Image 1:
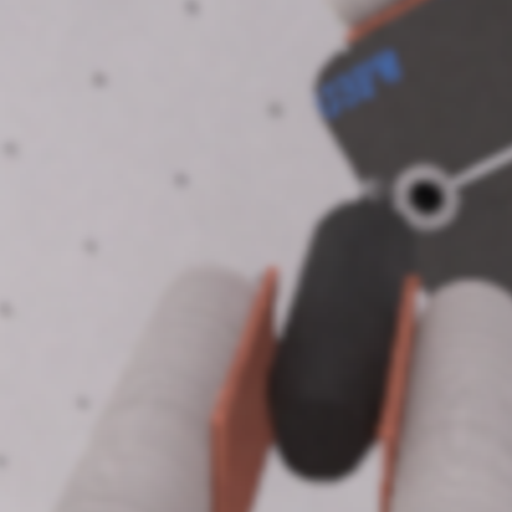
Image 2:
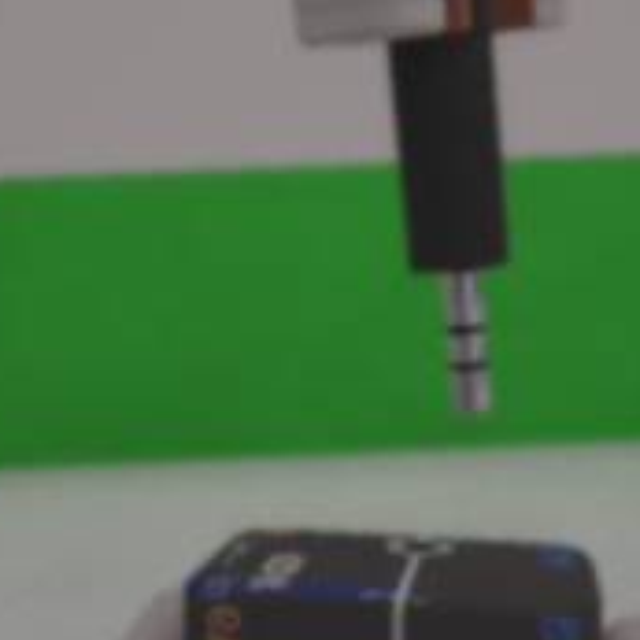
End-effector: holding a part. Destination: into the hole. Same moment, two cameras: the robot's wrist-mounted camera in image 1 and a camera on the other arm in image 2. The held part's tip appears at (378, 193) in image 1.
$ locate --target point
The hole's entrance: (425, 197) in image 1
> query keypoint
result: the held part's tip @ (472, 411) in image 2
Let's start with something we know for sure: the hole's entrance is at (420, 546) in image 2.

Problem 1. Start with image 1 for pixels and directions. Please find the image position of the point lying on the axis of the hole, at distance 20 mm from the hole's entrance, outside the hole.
(372, 266)
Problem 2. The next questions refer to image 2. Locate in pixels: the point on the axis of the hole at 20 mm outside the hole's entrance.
(427, 344)
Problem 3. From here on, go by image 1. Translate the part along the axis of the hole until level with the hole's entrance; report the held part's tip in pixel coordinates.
(415, 150)
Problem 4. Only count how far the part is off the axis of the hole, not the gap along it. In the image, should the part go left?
No
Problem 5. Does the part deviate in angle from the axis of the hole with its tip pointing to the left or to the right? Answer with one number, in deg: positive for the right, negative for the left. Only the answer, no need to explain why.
-11
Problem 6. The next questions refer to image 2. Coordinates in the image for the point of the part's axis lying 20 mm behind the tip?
(453, 200)
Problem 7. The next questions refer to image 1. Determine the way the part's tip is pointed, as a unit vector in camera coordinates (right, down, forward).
[0.09, -0.24, 0.97]
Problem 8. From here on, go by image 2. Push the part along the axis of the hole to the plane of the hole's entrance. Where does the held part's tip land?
(466, 553)
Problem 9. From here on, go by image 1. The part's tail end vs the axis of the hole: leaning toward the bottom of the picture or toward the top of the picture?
Down
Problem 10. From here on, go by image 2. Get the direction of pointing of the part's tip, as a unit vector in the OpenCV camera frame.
[0.10, 0.96, 0.24]
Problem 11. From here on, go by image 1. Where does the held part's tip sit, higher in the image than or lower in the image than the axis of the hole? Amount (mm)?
Higher, 5 mm
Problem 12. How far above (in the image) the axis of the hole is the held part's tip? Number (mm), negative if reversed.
5
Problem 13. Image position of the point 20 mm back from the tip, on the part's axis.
(358, 279)
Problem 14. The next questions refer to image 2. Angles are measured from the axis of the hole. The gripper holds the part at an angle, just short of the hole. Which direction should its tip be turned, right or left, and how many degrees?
Left, 7 degrees
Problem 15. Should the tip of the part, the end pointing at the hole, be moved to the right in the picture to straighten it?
No
